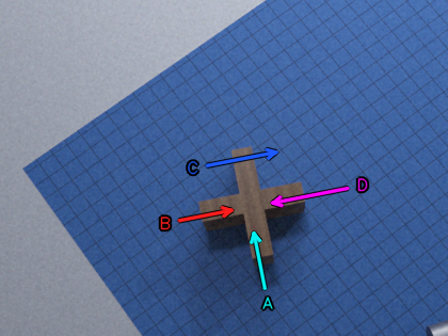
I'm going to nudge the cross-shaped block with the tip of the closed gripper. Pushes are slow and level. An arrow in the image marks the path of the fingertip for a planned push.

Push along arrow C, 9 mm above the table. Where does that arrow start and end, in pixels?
From [207, 165] to [275, 152]

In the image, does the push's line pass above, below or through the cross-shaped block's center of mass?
Above it

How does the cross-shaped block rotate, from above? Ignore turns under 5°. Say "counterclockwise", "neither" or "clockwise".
clockwise
